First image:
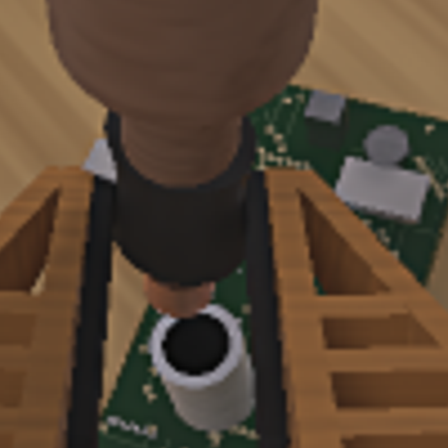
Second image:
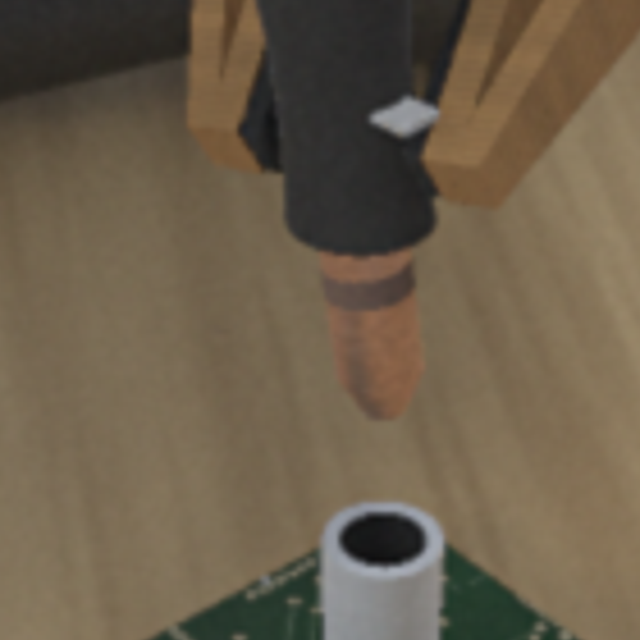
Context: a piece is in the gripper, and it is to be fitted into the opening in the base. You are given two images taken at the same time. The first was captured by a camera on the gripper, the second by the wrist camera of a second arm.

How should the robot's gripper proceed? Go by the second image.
Swing the piece's top 8° to the right and 3° nearer to the camera, pivoting on its lower end. Then push it straight in.
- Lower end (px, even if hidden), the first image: x=179, y=299
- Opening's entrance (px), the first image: x=196, y=344
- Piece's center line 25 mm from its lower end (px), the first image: x=180, y=186
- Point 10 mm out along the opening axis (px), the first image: x=183, y=310
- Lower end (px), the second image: x=385, y=408
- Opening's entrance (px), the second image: x=383, y=539
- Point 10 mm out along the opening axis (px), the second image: x=385, y=436
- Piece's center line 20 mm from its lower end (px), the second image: x=353, y=159
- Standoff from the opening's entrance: 12.7 mm
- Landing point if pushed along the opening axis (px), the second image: x=382, y=540
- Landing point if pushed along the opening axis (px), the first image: x=195, y=343
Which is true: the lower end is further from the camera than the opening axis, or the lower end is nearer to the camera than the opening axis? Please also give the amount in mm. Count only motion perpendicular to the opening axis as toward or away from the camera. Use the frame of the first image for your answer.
0.1 mm further
